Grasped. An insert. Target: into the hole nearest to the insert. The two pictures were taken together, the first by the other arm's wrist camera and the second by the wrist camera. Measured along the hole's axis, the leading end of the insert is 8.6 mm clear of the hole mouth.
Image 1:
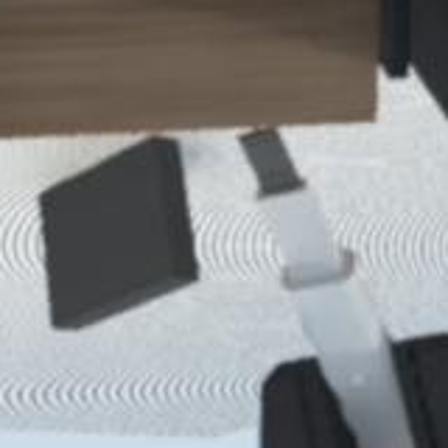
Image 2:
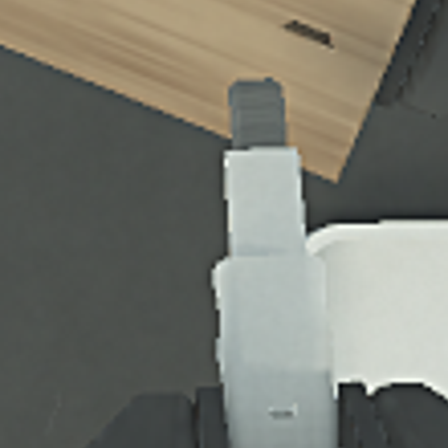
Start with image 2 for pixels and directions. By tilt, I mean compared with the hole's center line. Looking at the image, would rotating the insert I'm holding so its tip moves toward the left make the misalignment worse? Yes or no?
Yes
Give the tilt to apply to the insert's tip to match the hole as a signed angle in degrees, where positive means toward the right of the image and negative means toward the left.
+21.7°
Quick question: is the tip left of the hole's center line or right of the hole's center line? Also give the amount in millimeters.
2.6 mm left
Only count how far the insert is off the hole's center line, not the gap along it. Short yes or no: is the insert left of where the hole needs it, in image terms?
Yes
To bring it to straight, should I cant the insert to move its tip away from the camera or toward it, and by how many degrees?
Tip away from the camera, 3.6°
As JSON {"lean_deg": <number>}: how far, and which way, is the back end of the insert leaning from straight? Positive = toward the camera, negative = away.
{"lean_deg": -3.6}
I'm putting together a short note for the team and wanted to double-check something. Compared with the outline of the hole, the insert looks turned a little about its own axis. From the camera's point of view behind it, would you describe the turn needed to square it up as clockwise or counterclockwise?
Clockwise
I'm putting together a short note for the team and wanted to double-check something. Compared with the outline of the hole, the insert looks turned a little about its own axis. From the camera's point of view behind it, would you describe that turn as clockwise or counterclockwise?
Counterclockwise
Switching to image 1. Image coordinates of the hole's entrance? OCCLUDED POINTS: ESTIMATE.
(278, 63)
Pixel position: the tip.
(255, 133)
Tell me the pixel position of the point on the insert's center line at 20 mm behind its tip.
(315, 264)
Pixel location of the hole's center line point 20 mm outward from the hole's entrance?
(278, 220)
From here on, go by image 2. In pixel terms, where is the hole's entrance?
(309, 33)
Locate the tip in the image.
(255, 82)
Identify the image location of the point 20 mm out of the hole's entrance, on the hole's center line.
(246, 178)
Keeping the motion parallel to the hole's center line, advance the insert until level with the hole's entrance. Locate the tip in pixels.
(282, 23)
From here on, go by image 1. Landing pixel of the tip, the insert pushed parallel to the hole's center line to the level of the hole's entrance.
(255, 64)
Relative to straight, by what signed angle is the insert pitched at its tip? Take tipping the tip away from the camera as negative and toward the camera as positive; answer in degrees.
+7.9°
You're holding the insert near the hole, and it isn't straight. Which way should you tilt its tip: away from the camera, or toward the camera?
away
